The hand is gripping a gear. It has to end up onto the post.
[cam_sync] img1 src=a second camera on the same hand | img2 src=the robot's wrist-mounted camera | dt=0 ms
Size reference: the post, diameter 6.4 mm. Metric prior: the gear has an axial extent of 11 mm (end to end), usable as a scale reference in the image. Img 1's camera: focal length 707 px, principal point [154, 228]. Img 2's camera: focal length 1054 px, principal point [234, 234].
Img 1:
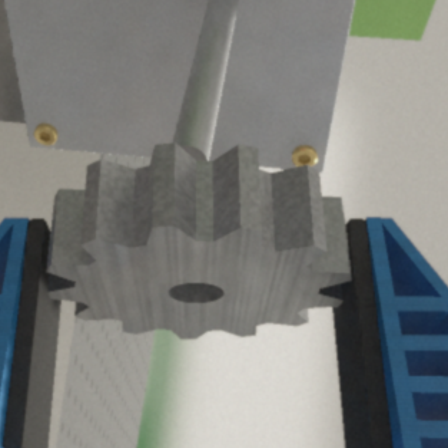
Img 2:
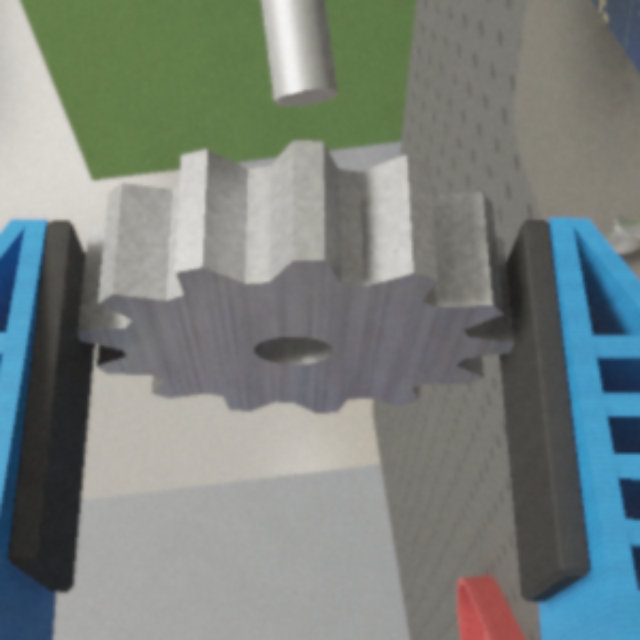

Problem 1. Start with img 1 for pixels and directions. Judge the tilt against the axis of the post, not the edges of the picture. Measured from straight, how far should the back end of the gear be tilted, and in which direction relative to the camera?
19°, toward the camera
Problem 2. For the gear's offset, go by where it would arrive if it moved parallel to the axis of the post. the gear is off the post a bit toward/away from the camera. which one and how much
toward, 1.6 mm
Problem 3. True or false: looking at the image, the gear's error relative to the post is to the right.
True
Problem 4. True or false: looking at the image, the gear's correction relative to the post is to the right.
False
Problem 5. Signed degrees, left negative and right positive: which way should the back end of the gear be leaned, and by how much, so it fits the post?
-10°
